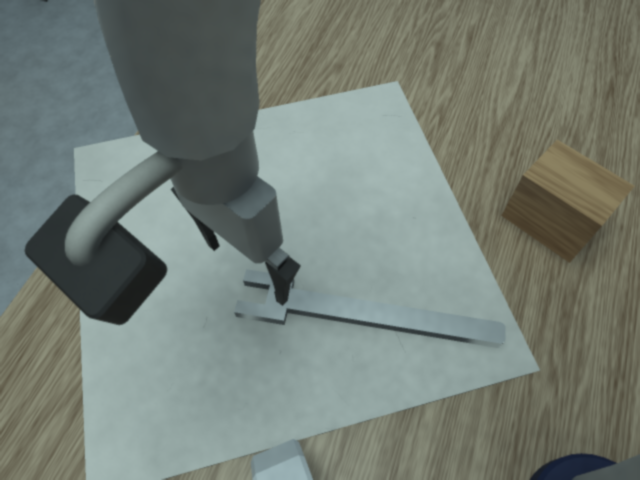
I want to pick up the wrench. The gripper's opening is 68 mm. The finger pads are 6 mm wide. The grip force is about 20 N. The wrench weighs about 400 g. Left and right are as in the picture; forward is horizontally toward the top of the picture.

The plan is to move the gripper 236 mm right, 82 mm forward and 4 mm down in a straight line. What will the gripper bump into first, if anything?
The block
